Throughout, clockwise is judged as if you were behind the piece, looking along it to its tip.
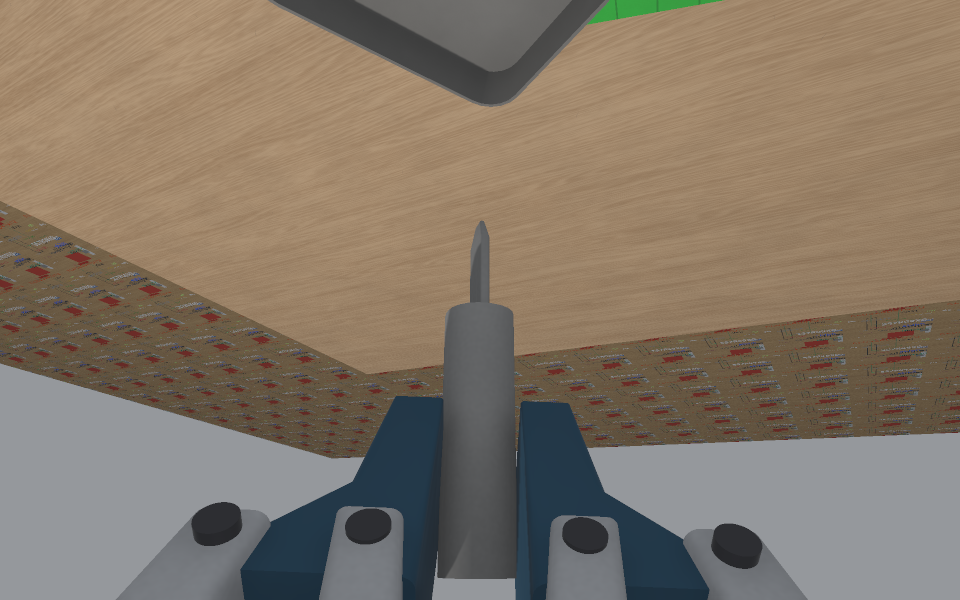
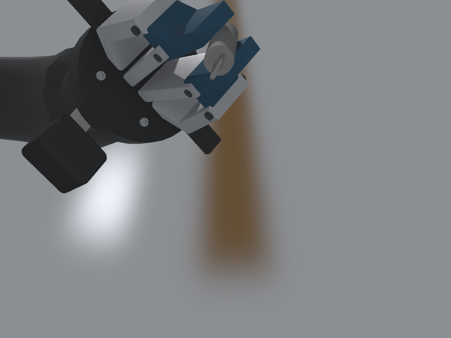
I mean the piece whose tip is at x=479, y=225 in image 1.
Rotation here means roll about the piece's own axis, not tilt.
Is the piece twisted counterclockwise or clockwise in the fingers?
clockwise

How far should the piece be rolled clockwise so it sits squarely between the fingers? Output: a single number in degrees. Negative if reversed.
-17
